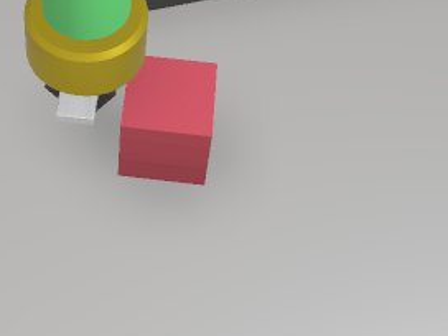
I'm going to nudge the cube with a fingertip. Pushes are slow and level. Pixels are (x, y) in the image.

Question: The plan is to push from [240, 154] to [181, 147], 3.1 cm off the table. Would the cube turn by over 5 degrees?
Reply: Yes.

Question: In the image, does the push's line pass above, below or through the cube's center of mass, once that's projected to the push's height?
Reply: Below it

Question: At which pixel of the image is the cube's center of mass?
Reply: [167, 119]

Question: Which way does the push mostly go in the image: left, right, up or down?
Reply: left
